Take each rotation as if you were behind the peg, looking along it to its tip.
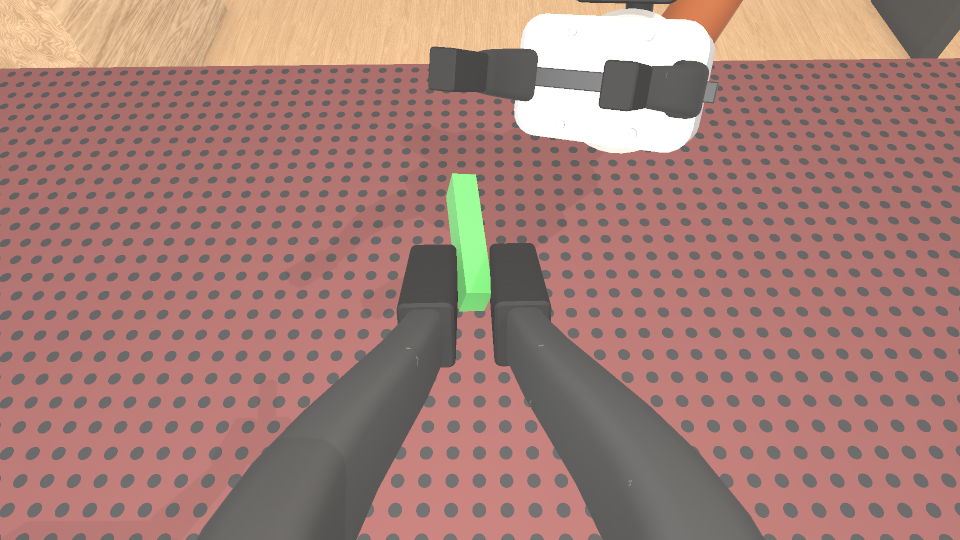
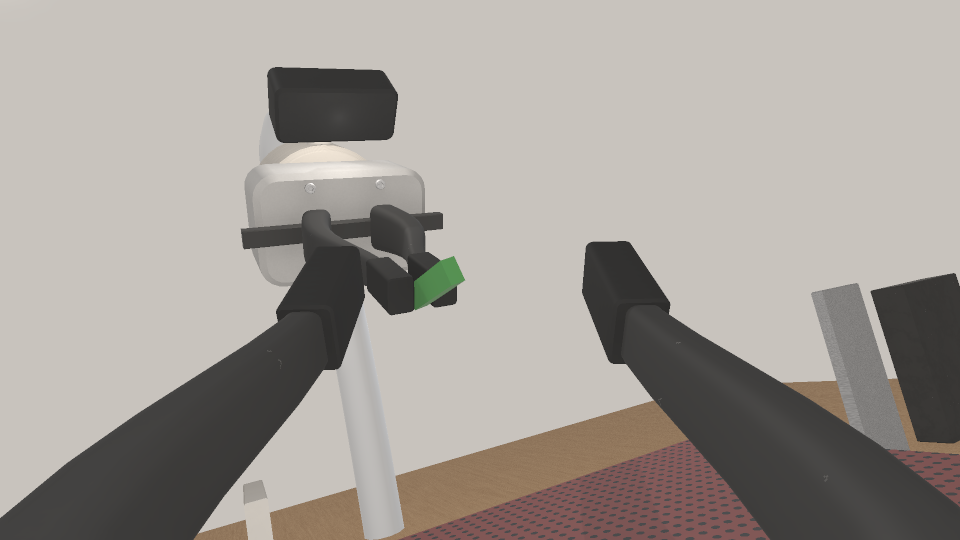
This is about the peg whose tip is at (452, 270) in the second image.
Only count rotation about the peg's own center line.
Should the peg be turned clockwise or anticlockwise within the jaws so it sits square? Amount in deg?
12° anticlockwise
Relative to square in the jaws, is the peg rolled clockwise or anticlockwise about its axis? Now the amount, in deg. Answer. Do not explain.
12° clockwise
